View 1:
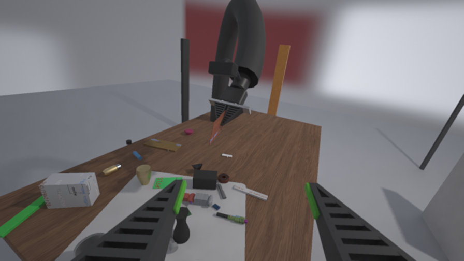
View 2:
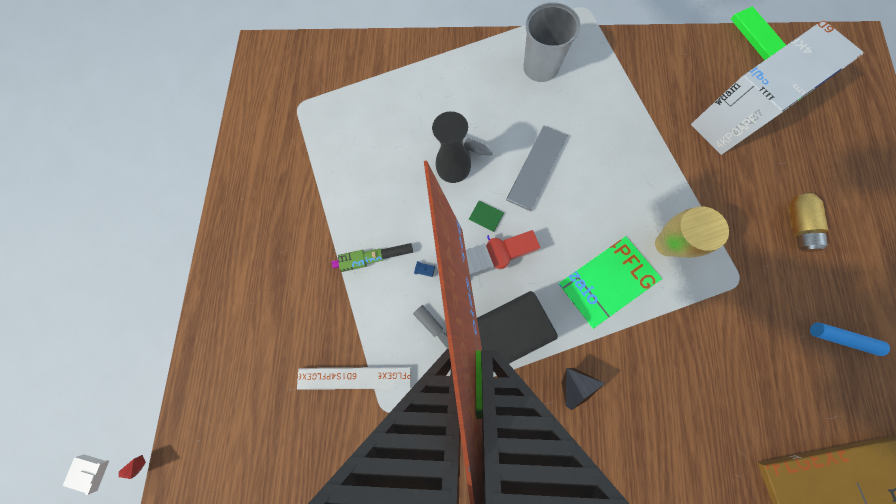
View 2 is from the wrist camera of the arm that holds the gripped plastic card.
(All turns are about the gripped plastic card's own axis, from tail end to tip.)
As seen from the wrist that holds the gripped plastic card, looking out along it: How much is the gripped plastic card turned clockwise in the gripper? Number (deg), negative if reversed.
-9
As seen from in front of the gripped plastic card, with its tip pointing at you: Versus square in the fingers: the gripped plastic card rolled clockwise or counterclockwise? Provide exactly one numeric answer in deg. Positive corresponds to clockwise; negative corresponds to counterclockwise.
9
